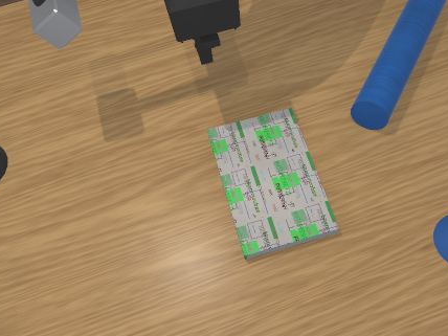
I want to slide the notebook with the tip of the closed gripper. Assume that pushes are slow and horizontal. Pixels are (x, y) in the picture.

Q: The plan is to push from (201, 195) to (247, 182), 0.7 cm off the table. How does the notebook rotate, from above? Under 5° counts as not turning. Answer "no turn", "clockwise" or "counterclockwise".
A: no turn

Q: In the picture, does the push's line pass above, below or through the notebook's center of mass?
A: Through it

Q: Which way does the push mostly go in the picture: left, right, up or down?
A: right
